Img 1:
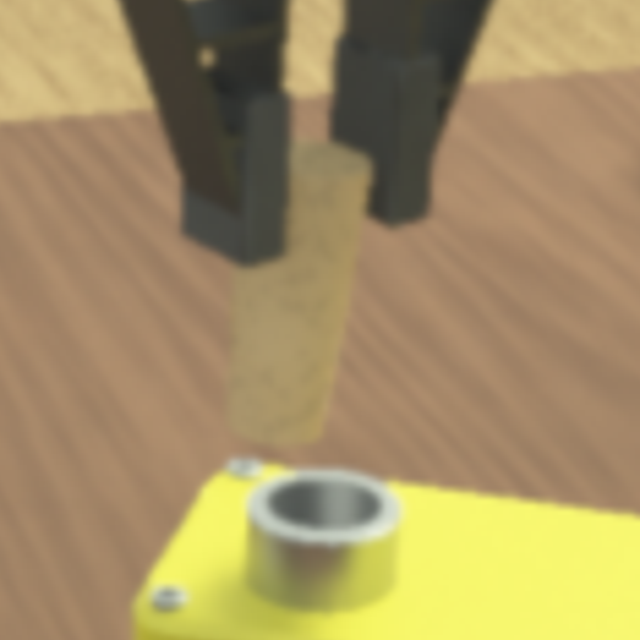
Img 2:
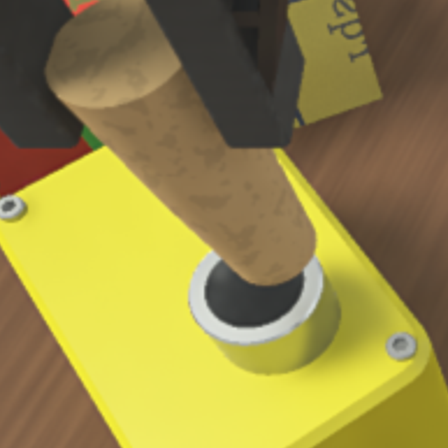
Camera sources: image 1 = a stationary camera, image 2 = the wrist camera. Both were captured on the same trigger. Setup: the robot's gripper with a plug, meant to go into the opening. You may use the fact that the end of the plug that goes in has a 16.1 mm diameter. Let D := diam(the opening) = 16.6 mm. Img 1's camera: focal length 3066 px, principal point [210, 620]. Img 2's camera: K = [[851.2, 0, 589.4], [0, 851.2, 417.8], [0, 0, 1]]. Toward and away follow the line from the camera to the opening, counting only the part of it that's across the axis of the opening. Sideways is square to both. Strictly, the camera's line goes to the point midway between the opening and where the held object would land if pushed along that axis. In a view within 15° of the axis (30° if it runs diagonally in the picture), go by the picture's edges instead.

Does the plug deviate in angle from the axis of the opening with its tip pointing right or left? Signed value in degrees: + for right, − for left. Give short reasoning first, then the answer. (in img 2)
Tip at [274, 247]
30 mm back along its center line: [163, 104]
If it were straight, that would be at [188, 103]
The difference has a component of 20.9 px left
At about 8.64 px/mm, that's 20.9 / 8.64 = 2.4 mm
Its tail end leans asin(2.4 / 30) = 5° that way, so its tip points right
Answer: 5

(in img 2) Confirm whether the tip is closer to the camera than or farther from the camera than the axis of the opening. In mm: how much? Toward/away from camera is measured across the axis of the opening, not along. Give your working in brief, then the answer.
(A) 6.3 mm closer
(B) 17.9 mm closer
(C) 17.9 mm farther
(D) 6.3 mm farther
Img 2: tip at [274, 247], opening at [254, 284]
Img 1: tip at [274, 426], opening at [324, 503]
Let g be the gap along the axis, d the offset away from img 2's camera, and s the offset to the right in img 2
s ≈ 5.8 mm
In img 2 it looks 3.2 mm out along the axis: 0.61 g + 0.79 d - 0.02 s = 3.2
In img 1 it looks 10.3 mm out along the axis: 0.89 g - 0.12 d - 0.44 s = 10.3
Solving: g = 13.6 mm, d = -6.3 mm
Answer: A

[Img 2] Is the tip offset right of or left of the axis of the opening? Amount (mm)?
5.8 mm right

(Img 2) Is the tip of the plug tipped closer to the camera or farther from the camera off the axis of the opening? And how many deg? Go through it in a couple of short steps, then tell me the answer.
If it were straight, the plug would be seen about 39° from end-on
It's seen about 42° from end-on
Its tail end leans 42 - 39 = 3° farther from the camera, so its tip points closer to the camera
Answer: 3° closer

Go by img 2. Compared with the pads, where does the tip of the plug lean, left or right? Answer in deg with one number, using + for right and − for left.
6
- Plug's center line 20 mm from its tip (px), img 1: [290, 290]
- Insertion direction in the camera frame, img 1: [-0.02, 0.87, 0.49]
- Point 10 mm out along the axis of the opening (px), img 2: [231, 250]
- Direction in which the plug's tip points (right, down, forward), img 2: [0.10, 0.39, 0.92]
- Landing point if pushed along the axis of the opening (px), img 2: [302, 294]
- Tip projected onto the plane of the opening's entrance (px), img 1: [270, 514]

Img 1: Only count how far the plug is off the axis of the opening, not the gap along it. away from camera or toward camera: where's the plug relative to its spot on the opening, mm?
toward camera, 3.9 mm

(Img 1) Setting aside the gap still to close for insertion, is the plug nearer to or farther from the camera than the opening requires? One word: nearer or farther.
nearer
